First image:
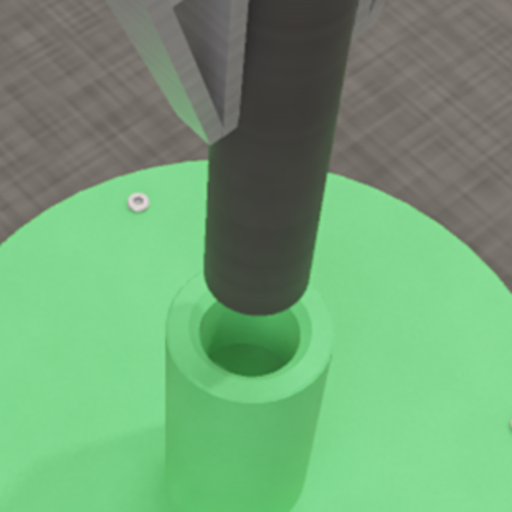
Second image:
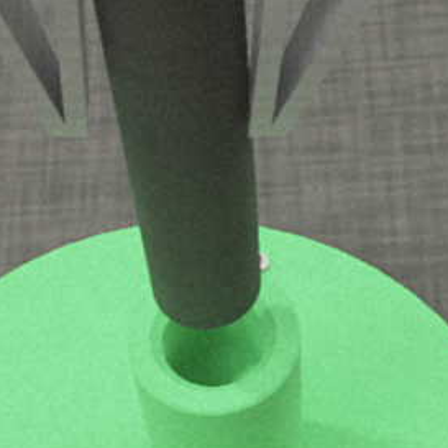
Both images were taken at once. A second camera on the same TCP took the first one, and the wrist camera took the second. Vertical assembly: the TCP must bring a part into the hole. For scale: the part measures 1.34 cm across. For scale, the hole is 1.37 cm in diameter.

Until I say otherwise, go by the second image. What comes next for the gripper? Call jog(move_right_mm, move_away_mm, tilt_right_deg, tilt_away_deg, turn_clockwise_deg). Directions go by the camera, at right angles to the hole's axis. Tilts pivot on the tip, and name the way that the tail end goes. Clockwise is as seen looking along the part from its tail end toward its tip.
jog(0.0, -0.1, 0, 0, 0)
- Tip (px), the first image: [256, 271]
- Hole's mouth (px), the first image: [250, 327]
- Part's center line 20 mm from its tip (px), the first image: [268, 166]
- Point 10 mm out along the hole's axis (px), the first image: [255, 284]
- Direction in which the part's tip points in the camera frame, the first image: [-0.07, 0.51, 0.86]
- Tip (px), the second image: [206, 281]
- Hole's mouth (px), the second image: [212, 335]
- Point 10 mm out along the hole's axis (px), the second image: [207, 294]
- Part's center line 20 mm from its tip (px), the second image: [193, 182]
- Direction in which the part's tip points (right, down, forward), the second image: [0.10, 0.43, 0.90]
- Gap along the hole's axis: 12.9 mm
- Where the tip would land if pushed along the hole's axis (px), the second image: [213, 334]
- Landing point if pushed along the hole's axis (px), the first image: [250, 328]
